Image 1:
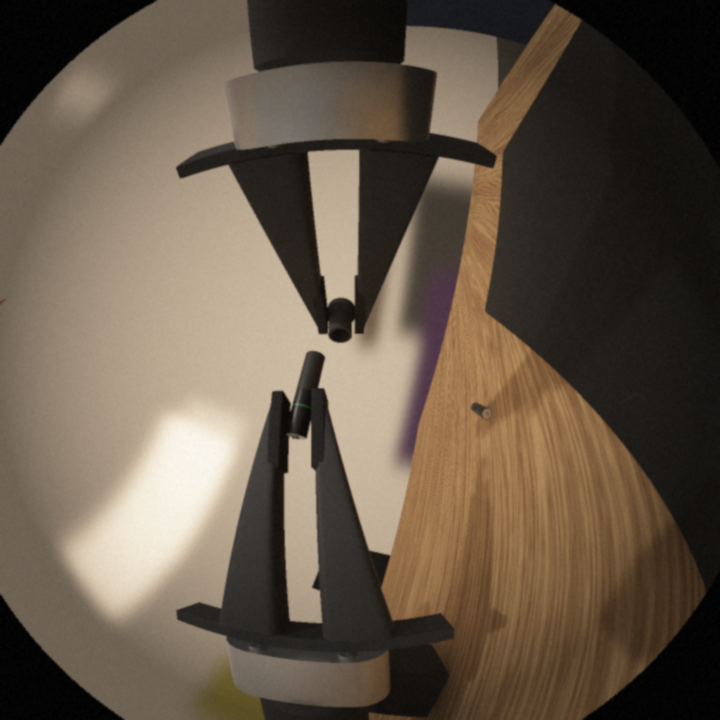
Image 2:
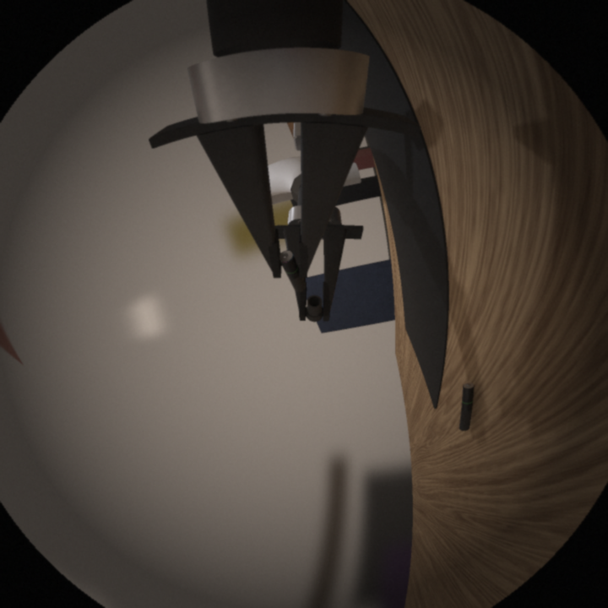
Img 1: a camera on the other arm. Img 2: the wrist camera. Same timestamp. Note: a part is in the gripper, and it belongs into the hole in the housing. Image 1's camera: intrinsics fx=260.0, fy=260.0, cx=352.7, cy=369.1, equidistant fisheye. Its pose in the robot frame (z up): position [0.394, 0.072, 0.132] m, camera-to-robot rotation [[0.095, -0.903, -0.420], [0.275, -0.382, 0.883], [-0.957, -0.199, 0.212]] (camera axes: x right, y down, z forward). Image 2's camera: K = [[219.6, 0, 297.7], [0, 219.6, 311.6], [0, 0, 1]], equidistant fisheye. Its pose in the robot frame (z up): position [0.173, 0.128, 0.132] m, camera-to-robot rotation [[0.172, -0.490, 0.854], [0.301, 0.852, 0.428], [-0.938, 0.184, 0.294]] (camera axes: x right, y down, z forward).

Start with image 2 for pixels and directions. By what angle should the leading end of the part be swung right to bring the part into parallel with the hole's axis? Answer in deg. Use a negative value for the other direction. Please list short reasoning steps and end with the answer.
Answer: Leading end at (299,287)
30 mm back along its center line: (290,267)
If it were straight, that would be at (297,262)
The difference has a component of 6.8 px left
At about 1.36 px/mm, that's 6.8 / 1.36 = 5.0 mm
Its tail end leans asin(5.0 / 30) = 10° that way, so its leading end points right
Final answer: -10
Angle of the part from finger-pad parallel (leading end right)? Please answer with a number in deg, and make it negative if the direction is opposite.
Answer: 12
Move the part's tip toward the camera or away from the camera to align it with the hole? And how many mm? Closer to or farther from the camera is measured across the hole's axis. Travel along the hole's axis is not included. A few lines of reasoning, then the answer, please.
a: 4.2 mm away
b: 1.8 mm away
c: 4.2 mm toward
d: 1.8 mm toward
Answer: Image 2: leading end at (299,287), hole at (314,301)
Image 1: leading end at (315,355), hole at (340,335)
Let g be the gap along the axis, d the offset away from image 2's camera, and s the offset to the right in image 2
s ≈ -12.0 mm
In image 2 it looks 12.2 mm out along the axis: 0.54 g + 0.84 d + 0.05 s = 12.2
In image 1 it looks 11.0 mm out along the axis: 0.74 g - 0.66 d - 0.09 s = 11.0
Solving: g = 17.2 mm, d = 4.2 mm
Final answer: c
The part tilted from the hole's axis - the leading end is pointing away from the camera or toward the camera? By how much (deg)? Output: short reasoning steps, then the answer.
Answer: Leading end at (299,287)
30 mm back along its center line: (290,267)
If it were straight, that would be at (297,262)
The difference has a component of 3.4 px toward the camera
At about 1.0 px/mm, that's 3.4 / 1.0 = 3.4 mm
Its tail end leans asin(3.4 / 30) = 7° that way, so its leading end points away from the camera
Final answer: 7° away
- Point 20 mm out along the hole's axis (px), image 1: (339,363)
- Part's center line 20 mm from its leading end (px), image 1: (307,389)
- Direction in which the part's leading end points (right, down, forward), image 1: [0.16, -0.88, 0.45]
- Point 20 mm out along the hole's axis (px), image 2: (314,288)
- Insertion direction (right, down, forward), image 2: [0.06, 0.50, 0.86]
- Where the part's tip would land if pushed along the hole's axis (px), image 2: (301,298)
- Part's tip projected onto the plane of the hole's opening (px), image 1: (318,331)
